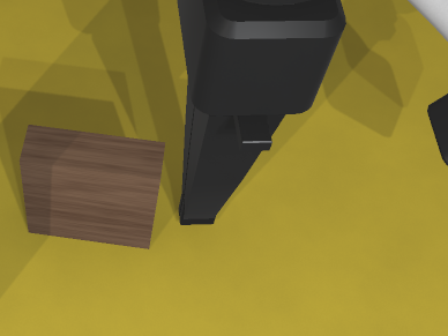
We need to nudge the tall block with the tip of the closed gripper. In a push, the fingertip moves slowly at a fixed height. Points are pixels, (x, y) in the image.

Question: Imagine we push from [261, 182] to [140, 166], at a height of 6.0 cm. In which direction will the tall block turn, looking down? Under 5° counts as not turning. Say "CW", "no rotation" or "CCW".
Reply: no rotation
